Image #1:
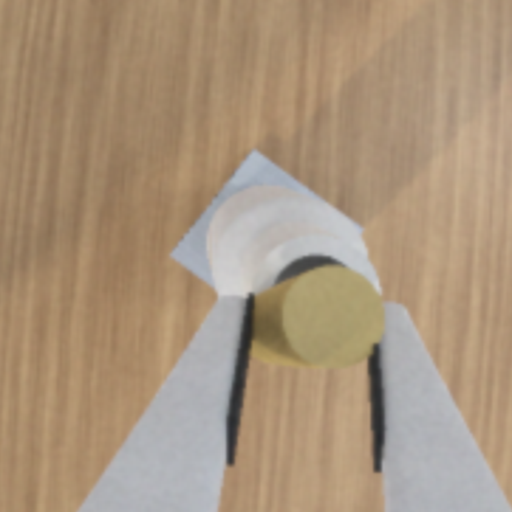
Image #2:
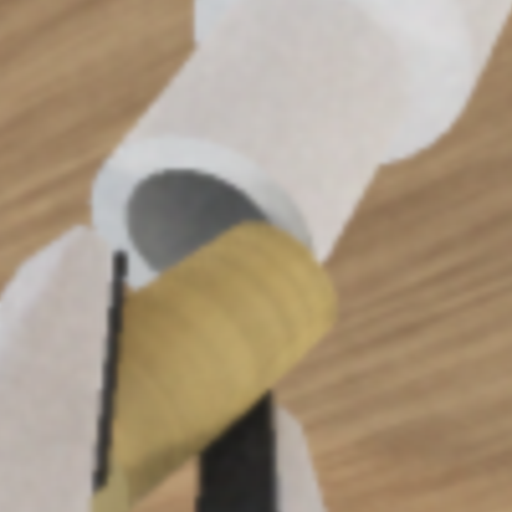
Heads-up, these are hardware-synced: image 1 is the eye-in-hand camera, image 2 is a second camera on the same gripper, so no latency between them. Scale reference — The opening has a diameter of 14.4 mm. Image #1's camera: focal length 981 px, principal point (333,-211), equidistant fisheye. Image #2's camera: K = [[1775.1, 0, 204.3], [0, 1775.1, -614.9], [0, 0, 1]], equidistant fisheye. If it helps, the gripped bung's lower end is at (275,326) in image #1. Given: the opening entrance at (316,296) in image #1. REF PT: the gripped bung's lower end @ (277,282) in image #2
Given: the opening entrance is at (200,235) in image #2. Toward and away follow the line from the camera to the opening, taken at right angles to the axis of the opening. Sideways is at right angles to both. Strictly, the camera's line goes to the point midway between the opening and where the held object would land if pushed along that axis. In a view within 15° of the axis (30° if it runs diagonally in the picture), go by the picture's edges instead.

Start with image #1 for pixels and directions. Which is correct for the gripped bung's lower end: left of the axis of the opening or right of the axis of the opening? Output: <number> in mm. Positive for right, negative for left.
-7

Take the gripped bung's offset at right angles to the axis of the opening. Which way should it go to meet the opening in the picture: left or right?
Right

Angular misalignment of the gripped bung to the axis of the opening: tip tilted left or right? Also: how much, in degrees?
left, 11°

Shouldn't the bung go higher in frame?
Yes

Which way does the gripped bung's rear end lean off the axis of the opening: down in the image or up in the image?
up

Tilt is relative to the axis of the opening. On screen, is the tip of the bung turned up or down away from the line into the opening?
down
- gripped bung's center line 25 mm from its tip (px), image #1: (328,318)
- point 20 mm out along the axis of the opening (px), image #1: (334,317)
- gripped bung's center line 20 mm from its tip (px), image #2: (121,402)
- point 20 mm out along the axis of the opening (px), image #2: (103,371)
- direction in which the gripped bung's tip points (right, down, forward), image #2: [0.64, -0.15, 0.76]
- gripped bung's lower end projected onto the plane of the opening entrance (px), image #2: (285,269)
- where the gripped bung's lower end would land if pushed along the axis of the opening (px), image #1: (274,324)

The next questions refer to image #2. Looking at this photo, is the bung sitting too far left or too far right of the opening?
It's sitting too far right.
